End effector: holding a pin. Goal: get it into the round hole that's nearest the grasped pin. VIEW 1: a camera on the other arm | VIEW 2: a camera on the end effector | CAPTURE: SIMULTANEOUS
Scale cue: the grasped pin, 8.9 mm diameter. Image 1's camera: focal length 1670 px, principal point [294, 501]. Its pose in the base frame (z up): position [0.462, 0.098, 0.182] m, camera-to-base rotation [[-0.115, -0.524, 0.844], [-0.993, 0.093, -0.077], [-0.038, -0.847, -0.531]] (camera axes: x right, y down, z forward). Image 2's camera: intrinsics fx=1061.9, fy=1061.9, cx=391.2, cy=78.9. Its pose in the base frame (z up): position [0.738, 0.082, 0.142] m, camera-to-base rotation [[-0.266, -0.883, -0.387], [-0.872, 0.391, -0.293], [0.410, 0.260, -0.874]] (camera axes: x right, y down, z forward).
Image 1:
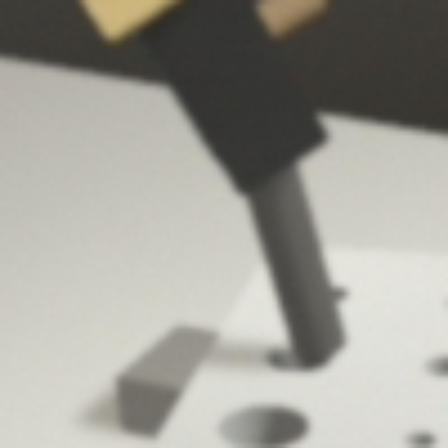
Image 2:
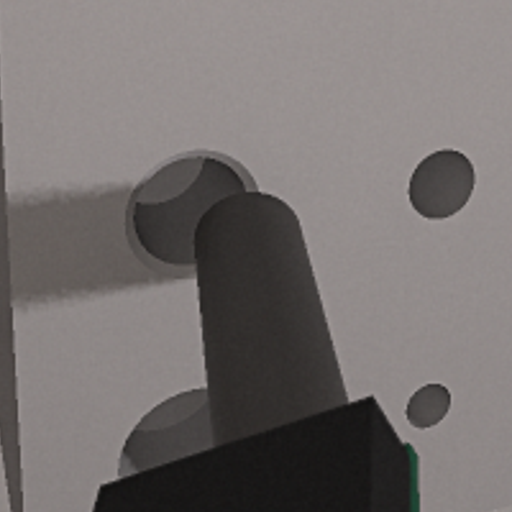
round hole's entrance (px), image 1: [299, 355]
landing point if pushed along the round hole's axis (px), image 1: [320, 361]
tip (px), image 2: [248, 239]
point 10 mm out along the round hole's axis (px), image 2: [227, 264]
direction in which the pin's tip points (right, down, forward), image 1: [0.25, 0.78, 0.57]
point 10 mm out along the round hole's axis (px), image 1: [297, 298]
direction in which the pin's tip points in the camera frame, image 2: [-0.22, -0.38, 0.90]
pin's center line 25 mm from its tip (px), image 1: [278, 205]
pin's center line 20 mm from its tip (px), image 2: [276, 393]
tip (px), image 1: [320, 345]
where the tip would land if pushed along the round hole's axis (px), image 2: [238, 226]
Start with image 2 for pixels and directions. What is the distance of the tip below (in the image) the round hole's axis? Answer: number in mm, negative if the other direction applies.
1.7
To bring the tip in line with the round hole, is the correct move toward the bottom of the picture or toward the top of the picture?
up
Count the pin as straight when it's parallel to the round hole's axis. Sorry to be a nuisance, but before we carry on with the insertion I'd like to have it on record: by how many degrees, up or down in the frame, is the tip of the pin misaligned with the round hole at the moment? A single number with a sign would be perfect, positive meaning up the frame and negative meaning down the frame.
+6°
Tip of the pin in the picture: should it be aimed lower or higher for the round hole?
lower
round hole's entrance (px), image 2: [194, 215]
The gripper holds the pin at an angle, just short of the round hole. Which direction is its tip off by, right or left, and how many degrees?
Right, 12 degrees
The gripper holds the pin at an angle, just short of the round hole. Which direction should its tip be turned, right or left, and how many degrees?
Left, 12 degrees
